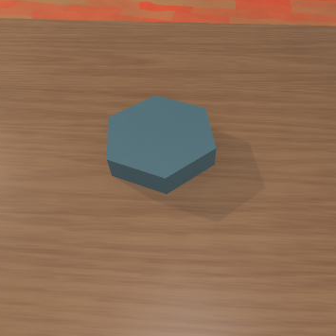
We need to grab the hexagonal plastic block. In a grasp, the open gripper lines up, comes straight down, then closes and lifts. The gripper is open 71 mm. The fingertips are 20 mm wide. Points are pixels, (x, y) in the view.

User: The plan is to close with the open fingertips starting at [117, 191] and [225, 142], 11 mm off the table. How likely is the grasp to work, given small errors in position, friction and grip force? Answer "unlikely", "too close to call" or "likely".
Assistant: too close to call
